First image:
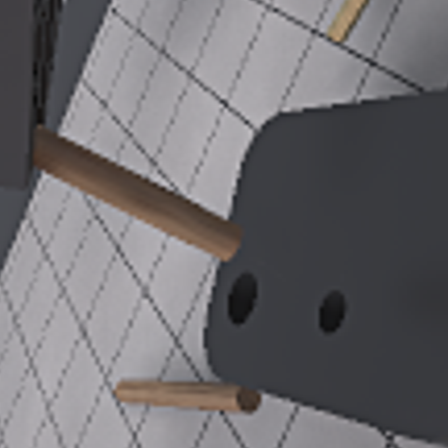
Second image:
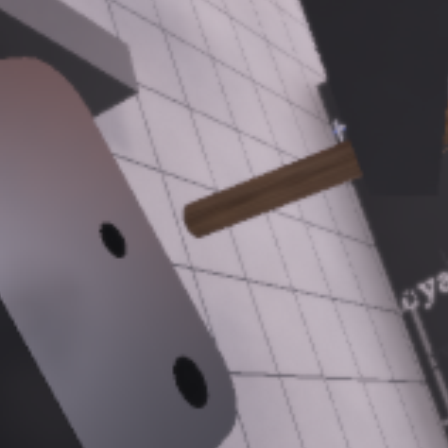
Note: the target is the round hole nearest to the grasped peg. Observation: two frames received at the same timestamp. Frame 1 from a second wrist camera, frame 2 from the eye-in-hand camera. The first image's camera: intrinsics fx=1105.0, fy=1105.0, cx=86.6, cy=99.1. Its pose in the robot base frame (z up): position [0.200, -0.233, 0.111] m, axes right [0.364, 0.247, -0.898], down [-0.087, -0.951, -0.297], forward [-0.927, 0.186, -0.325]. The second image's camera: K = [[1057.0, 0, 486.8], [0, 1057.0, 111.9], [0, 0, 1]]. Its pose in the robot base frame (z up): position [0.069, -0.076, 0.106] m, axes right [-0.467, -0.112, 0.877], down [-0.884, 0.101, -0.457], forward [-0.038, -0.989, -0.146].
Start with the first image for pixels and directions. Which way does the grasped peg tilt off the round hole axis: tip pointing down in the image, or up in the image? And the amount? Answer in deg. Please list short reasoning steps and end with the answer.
Tip at (231, 243)
20 mm back along its center line: (101, 178)
If it were straight, that would be at (97, 203)
The difference has a component of 26.0 px up in the image
At about 7.82 px/mm, that's 26.0 / 7.82 = 3.3 mm
Its back end leans asin(3.3 / 20) = 9° that way, so its tip points down in the image
=> 9° down
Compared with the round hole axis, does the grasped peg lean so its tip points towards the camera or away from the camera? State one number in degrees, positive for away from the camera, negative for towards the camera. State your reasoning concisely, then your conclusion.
If it were straight, the grasped peg would be seen about 62° from end-on
It's seen about 69° from end-on
Its back end leans 69 - 62 = 7° away from the camera, so its tip points towards the camera
=> -7
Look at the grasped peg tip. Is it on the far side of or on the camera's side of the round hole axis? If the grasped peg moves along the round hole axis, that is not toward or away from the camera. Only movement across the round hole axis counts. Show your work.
The first image: tip at (231, 243), round hole at (331, 312)
The second image: tip at (194, 220), round hole at (113, 240)
Let g be the gap along the axis, d the offset away from the first image's camera, and s the offset downward in the first image
s ≈ -5.1 mm
In the first image it looks 14.6 mm out along the axis: 0.83 g + 0.56 d + 0.01 s = 14.6
In the second image it looks 3.0 mm across the axis (down is positive): 0.99 d + 0.11 s = 3.0
Solving: g = 15.2 mm, d = 3.6 mm
=> far side
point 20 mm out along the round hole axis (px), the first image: (202, 275)
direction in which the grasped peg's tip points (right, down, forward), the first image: [0.87, 0.45, 0.19]
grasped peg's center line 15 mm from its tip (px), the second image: (281, 186)
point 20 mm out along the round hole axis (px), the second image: (225, 180)
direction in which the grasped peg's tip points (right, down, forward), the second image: [-0.89, 0.34, 0.31]
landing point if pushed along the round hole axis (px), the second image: (106, 267)
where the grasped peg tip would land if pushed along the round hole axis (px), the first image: (327, 271)
